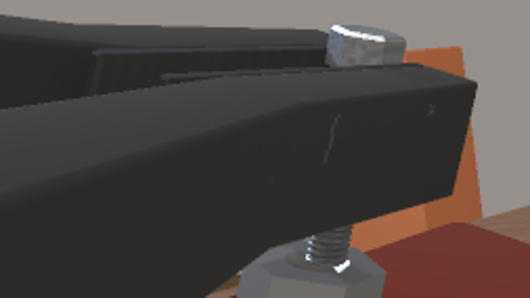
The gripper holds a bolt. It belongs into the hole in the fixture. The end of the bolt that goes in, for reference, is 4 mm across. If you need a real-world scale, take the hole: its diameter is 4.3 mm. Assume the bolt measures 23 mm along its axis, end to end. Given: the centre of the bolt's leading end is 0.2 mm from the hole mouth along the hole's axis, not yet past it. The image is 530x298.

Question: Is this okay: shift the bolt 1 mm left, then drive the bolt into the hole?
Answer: Yes. It's already straight, so go ahead.
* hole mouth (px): (317, 261)
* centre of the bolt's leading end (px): (325, 260)
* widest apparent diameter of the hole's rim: 46 px
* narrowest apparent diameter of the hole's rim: 15 px
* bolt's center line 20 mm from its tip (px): (363, 63)
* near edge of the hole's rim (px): (315, 269)
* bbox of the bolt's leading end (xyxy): [304, 253, 347, 267]
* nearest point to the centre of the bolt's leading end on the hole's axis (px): (318, 259)
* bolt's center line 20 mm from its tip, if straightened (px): (369, 65)
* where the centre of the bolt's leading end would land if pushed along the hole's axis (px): (325, 262)
